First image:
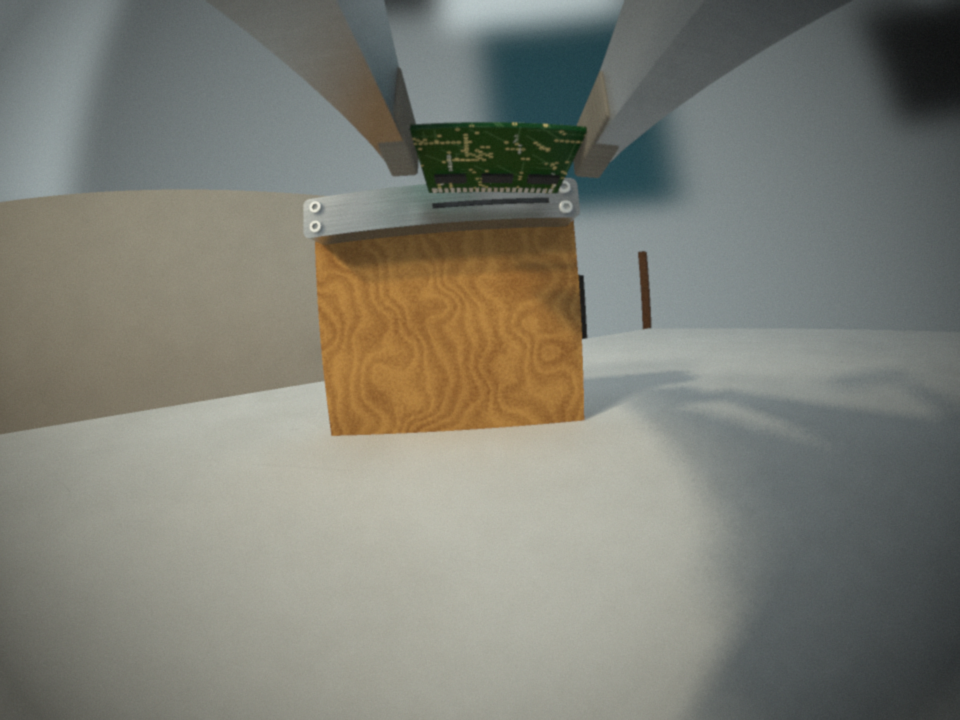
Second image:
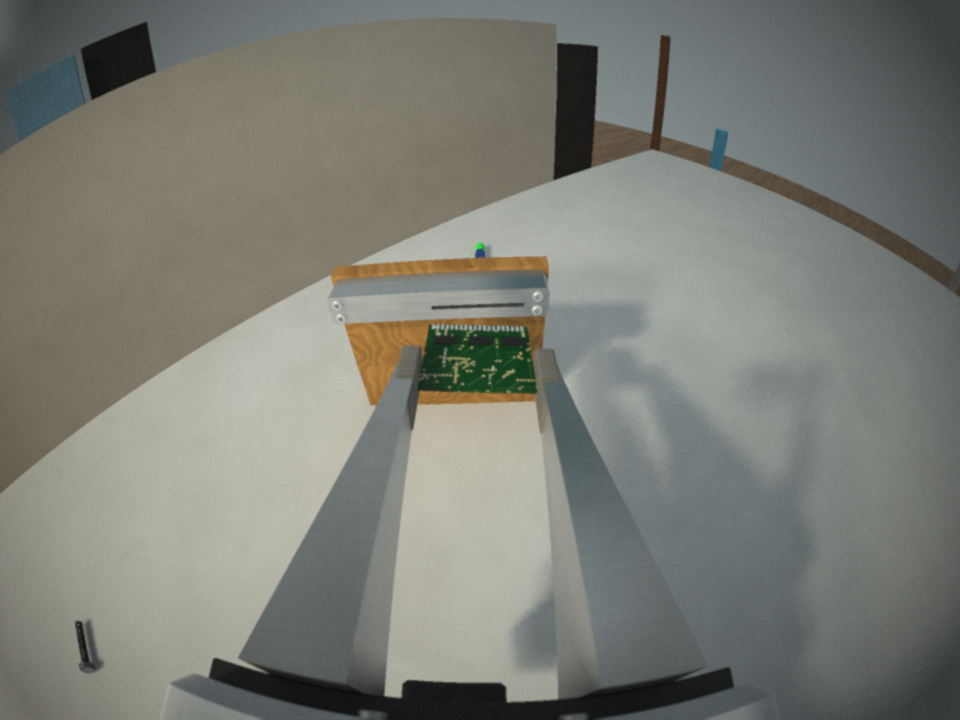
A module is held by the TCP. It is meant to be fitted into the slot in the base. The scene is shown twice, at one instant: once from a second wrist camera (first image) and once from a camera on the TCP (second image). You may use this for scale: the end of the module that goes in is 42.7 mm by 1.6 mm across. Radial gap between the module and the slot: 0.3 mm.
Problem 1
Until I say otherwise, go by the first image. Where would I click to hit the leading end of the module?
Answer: (493, 190)
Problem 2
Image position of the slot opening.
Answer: (491, 202)
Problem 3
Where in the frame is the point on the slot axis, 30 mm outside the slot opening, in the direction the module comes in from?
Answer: (496, 175)
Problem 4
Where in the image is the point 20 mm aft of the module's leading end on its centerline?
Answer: (495, 163)
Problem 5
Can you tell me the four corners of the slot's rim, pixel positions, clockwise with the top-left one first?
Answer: (432, 203), (548, 197), (549, 202), (432, 208)
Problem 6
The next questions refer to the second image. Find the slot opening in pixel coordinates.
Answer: (478, 306)
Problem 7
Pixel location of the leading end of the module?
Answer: (478, 326)
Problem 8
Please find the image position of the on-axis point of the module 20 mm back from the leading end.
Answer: (477, 354)
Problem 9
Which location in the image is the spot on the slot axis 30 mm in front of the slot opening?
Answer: (478, 349)
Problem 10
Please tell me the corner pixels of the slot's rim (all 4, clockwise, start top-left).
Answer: (431, 306), (524, 302), (524, 306), (431, 309)
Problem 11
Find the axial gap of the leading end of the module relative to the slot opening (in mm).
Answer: 15.0
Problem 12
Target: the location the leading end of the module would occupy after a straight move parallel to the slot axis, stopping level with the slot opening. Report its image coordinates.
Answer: (478, 306)
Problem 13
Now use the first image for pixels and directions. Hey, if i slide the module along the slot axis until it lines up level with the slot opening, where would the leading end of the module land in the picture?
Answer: (491, 202)
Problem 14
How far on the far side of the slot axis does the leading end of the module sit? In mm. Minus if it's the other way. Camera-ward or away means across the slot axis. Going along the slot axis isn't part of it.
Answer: -0.1
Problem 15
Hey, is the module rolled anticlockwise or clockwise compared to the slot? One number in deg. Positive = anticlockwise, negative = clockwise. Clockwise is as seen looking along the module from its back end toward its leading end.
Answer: -3
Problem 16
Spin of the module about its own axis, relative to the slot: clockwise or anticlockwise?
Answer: Clockwise
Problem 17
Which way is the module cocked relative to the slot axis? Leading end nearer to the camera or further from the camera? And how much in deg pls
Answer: 5 degrees nearer
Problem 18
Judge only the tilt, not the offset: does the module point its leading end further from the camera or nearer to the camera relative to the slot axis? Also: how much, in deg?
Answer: 5 degrees nearer
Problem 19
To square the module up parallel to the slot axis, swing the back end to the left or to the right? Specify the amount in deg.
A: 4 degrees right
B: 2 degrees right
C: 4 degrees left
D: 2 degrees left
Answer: B
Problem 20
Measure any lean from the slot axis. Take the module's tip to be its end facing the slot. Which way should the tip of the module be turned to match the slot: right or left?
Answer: Left
